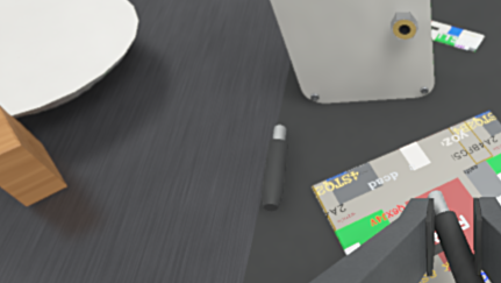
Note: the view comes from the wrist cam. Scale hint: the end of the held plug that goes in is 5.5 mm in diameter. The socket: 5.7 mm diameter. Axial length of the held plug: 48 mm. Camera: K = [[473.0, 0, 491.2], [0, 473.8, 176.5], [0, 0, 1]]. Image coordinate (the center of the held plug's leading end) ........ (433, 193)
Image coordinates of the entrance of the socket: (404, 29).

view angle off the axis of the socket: 36°
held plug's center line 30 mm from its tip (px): (463, 264)
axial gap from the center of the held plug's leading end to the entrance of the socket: 89.4 mm
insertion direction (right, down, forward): [-0.15, -0.79, 0.59]
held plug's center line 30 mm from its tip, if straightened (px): (441, 269)
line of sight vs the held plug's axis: 57°
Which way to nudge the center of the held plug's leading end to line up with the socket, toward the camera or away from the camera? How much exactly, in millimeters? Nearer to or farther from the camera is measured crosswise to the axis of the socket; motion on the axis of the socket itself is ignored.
toward, 5.6 mm
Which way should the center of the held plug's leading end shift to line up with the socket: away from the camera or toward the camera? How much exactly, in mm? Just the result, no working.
toward, 5.6 mm
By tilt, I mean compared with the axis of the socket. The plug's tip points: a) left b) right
a
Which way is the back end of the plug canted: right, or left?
It's canted right.
